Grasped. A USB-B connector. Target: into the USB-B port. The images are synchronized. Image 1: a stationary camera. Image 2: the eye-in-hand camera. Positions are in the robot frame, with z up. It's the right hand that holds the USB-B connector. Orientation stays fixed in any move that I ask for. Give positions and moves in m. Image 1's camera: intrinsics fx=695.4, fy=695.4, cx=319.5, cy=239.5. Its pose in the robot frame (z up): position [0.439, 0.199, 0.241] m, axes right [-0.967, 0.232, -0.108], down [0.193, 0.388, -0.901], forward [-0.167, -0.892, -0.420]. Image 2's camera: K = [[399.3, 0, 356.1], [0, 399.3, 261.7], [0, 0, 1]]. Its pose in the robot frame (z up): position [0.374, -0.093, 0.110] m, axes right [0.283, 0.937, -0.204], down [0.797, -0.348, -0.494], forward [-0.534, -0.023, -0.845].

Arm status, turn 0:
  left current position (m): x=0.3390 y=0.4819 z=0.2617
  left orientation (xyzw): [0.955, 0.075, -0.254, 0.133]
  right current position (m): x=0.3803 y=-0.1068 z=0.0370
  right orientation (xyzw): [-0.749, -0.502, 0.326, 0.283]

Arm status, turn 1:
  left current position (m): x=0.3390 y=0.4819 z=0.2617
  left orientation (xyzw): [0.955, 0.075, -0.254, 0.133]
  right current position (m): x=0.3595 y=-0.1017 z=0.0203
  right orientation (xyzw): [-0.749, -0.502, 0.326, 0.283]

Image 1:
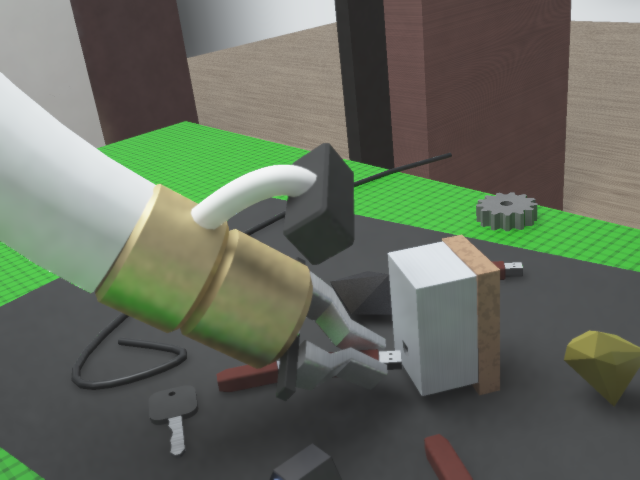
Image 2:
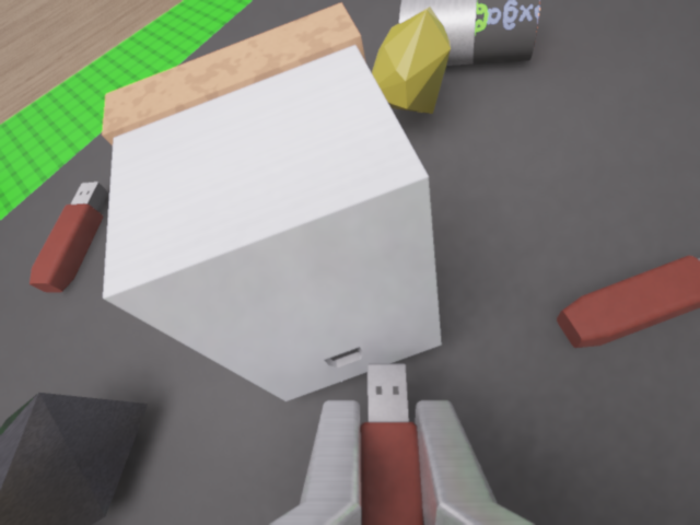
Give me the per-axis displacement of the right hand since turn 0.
x=-0.0208 y=0.0051 z=-0.0167

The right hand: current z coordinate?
0.0203 m

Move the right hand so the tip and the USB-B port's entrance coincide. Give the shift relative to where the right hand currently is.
x=-0.0050 y=-0.0079 z=0.0007

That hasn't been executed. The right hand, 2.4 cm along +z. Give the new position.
x=0.3595 y=-0.1017 z=0.0443
